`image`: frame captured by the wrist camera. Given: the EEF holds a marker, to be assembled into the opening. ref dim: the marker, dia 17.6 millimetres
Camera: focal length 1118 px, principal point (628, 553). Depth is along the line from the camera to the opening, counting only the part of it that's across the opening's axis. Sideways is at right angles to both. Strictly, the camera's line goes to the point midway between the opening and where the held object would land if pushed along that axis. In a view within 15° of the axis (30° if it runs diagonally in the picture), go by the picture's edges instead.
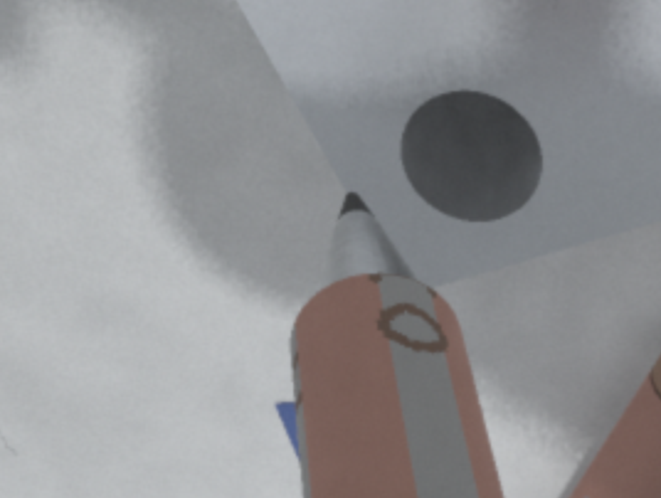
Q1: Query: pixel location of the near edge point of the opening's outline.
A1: (490, 94)

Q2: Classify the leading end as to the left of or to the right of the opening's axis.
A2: left

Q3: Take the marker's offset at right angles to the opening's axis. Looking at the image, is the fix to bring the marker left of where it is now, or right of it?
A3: The fix is to bring it right.

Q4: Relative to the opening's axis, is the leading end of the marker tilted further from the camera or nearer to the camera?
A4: further

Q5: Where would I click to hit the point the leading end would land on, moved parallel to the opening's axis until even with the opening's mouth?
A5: (370, 141)

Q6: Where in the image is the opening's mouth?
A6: (471, 159)

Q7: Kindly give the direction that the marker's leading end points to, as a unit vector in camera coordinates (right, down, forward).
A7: [-0.25, -0.72, 0.65]

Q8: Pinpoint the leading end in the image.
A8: (352, 198)

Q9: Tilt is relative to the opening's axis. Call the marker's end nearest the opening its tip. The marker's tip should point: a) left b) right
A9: b

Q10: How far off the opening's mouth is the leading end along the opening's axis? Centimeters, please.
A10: 1.4 cm

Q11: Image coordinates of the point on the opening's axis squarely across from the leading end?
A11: (461, 216)

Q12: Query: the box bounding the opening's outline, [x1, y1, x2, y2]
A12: [400, 90, 542, 221]
